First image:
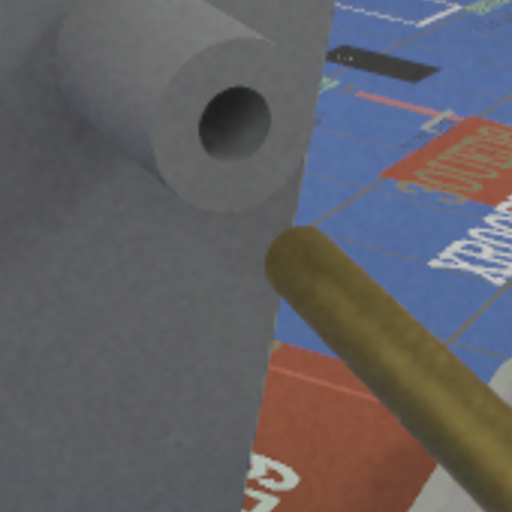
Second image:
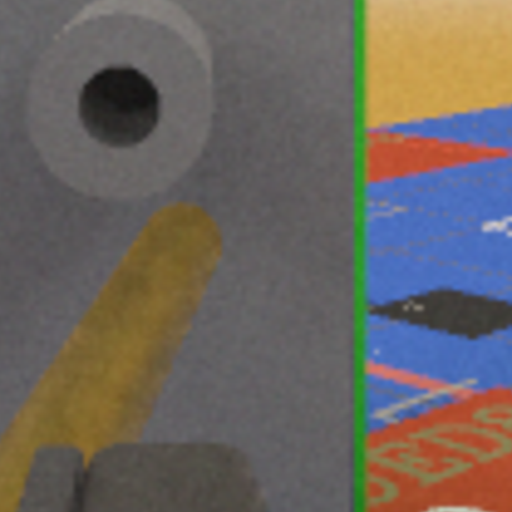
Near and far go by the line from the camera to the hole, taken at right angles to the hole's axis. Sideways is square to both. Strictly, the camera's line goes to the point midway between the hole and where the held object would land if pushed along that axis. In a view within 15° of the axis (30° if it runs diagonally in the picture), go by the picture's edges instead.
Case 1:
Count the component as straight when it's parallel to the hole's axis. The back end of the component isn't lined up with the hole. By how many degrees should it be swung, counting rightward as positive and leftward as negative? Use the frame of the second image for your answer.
+6°
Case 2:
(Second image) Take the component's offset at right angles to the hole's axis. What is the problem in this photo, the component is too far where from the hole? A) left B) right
B
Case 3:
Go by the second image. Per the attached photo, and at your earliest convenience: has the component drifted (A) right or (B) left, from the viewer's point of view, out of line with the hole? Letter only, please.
A
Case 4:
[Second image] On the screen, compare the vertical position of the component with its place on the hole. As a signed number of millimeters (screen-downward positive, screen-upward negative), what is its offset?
+12.1 mm
